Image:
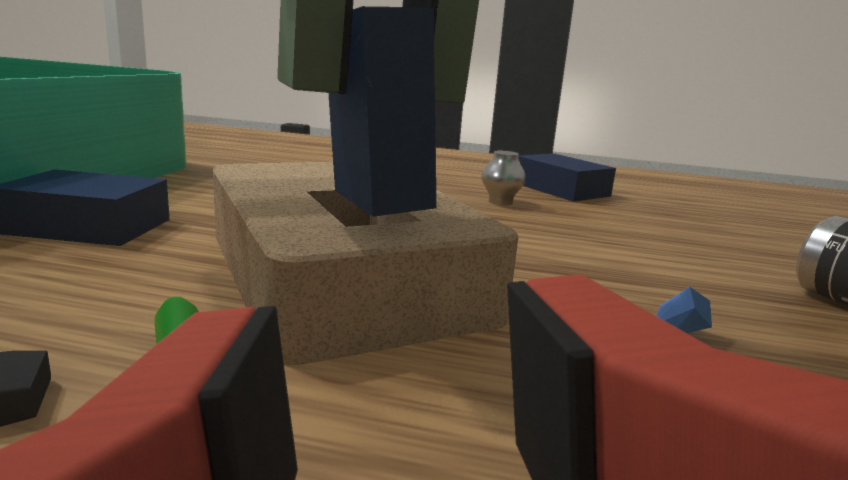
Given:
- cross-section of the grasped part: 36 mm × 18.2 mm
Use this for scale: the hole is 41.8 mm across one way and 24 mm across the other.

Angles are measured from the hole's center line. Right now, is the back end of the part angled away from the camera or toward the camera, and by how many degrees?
Away from the camera, 2 degrees
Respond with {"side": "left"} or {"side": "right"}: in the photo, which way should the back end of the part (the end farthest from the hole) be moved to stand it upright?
{"side": "right"}
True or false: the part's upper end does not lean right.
true
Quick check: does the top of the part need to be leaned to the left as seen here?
No.
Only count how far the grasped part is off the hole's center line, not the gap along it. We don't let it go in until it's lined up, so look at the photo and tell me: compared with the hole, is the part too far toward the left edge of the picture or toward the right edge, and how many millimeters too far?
Toward the right edge, 6.6 mm
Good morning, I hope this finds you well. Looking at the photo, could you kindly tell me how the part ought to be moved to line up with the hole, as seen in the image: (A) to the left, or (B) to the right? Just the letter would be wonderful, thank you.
A
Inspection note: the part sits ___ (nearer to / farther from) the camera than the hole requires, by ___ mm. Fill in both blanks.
Nearer to, 17.2 mm
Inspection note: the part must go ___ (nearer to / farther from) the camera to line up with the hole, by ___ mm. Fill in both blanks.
Farther from, 17.2 mm
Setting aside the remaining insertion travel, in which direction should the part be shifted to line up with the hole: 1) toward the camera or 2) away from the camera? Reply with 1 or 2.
2
